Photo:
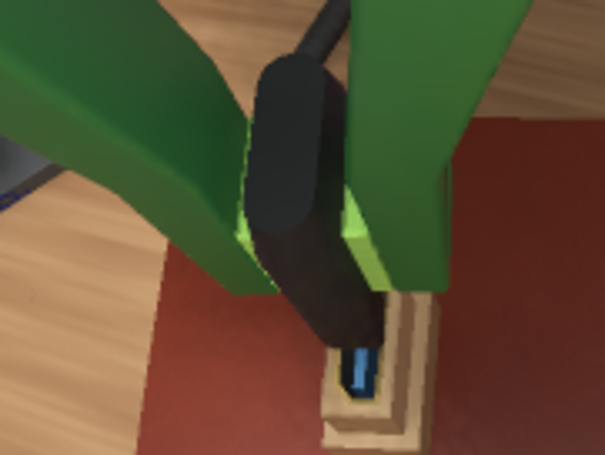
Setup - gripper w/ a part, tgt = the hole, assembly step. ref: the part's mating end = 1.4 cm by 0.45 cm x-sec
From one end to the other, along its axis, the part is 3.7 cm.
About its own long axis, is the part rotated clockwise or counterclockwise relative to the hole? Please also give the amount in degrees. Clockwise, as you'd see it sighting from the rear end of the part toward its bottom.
Counterclockwise, 2 degrees

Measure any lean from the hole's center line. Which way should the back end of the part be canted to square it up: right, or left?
It should be canted left.

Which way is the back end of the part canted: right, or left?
It's canted right.

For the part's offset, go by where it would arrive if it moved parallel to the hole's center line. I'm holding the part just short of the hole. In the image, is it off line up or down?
up

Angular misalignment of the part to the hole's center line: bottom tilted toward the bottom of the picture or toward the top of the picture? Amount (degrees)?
Up, 2 degrees
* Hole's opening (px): (360, 344)
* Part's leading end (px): (366, 289)
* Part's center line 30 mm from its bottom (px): (304, 176)
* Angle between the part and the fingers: 0 degrees
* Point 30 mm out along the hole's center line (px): (294, 253)
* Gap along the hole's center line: 16.2 mm
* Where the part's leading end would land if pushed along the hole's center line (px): (394, 334)
